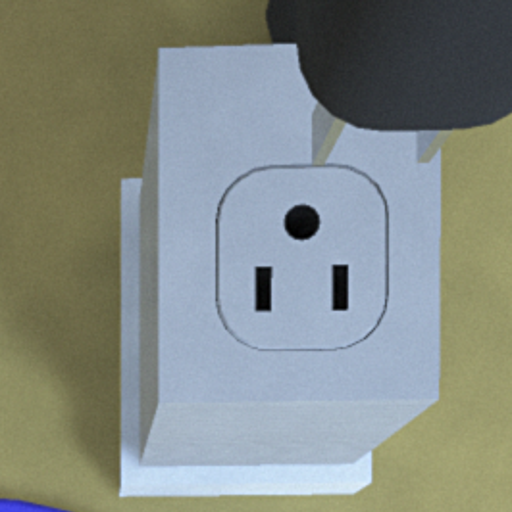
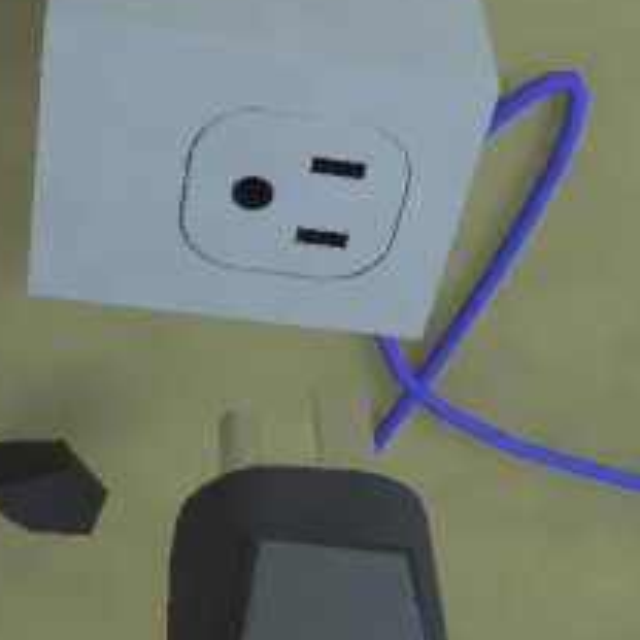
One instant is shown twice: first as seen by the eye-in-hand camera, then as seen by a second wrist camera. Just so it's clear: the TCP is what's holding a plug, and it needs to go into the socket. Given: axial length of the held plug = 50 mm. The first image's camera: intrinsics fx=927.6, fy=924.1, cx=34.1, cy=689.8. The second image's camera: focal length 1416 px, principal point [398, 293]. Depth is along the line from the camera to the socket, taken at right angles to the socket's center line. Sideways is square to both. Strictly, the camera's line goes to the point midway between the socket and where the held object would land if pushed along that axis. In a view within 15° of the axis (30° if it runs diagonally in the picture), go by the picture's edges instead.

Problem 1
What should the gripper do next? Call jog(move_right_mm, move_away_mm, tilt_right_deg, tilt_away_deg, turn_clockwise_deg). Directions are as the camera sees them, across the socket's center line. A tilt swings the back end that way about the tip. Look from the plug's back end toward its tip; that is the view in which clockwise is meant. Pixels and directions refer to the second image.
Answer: jog(1.4, -1.4, -3, 0, 0)
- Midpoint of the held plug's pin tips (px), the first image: [370, 96]
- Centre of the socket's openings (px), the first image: [301, 257]
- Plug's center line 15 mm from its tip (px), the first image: [414, 16]
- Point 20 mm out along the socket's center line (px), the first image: [334, 196]
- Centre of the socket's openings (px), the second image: [294, 199]
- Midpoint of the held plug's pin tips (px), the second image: [287, 423]
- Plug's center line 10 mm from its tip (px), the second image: [292, 488]
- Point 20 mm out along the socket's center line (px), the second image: [296, 293]
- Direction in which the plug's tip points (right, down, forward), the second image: [-0.11, -0.67, 0.73]
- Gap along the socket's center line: 41.8 mm
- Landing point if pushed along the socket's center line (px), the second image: [284, 207]
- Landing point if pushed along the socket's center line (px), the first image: [291, 251]

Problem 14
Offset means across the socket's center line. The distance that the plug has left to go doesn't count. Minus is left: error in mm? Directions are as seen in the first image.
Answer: -2.0 mm
